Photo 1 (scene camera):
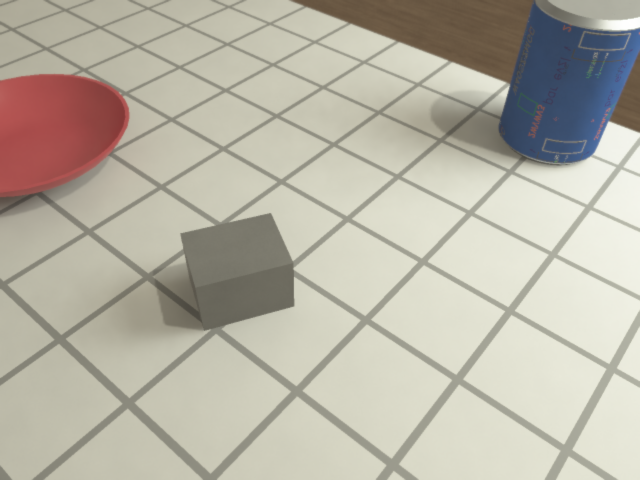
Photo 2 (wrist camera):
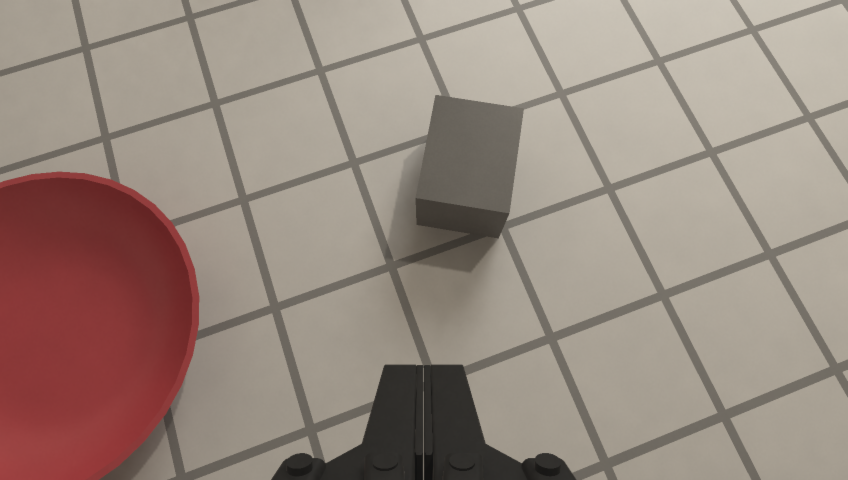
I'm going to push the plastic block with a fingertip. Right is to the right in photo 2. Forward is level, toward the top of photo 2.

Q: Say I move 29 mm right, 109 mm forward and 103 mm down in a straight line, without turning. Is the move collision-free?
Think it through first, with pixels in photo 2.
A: Path of the gripper's tip: (423, 388) to (482, 169)
Height above the table: 113 mm to 10 mm
After 112 mm, a finger hits the plastic block at (496, 211).
Answer: No
